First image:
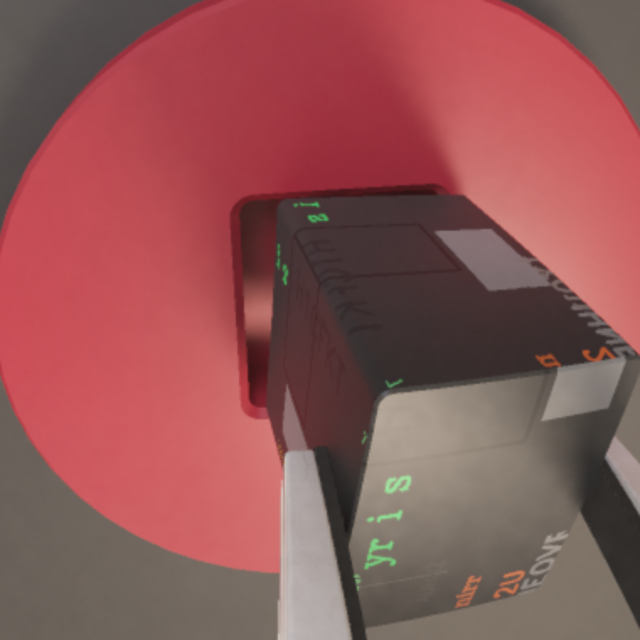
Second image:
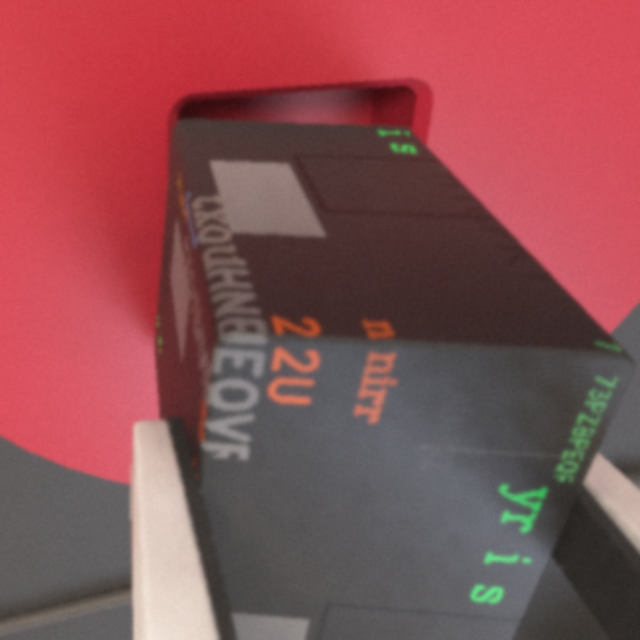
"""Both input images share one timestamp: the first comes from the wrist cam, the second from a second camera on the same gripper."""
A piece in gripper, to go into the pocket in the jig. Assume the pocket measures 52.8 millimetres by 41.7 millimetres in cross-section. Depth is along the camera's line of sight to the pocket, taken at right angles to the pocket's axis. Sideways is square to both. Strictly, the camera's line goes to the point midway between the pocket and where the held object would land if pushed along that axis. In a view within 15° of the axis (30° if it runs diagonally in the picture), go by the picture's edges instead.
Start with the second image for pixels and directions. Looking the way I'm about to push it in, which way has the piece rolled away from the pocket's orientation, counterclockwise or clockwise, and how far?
Clockwise, 4.3°.

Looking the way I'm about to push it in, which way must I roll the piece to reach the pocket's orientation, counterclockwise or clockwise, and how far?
Counterclockwise, 4.3°.

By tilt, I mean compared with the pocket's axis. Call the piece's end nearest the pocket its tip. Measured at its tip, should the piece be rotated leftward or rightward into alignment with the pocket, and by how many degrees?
Leftward, 4.7°

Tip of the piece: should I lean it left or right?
Left.
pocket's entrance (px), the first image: (342, 312)
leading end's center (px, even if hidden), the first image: (364, 309)
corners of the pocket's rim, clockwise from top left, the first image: (239, 205), (444, 192), (422, 397), (249, 413)
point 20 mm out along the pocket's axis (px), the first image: (360, 368)
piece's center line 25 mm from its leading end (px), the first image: (405, 380)
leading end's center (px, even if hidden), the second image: (271, 250)
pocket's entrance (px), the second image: (290, 230)
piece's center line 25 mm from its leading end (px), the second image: (303, 336)
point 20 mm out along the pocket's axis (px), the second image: (328, 291)
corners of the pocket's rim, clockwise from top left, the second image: (179, 105), (424, 87), (385, 337), (177, 349)
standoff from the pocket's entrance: 3.0 mm
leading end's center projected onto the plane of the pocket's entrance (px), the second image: (266, 241)
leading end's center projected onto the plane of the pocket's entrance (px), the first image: (361, 302)

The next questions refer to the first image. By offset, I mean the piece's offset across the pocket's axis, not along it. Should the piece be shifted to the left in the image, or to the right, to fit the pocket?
It should be shifted to the left.
